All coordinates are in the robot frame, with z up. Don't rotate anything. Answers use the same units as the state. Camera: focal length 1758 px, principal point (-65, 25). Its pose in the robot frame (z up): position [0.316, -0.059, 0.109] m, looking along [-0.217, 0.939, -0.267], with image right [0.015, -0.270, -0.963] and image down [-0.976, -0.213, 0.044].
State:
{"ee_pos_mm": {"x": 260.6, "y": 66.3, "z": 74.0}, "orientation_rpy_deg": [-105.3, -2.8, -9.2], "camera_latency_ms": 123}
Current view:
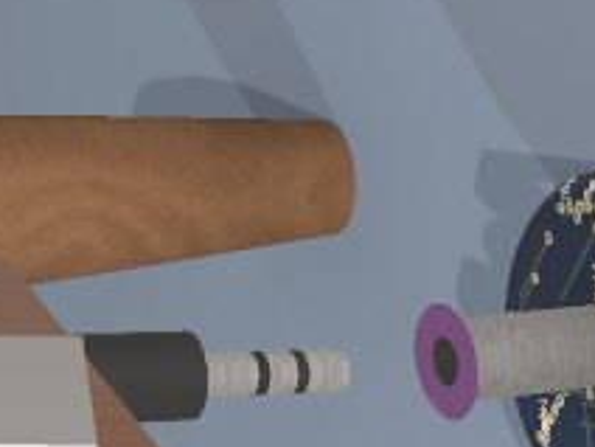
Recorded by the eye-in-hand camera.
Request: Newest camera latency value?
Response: 123 ms

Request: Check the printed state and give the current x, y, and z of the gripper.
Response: {"x": 260.6, "y": 66.3, "z": 74.0}
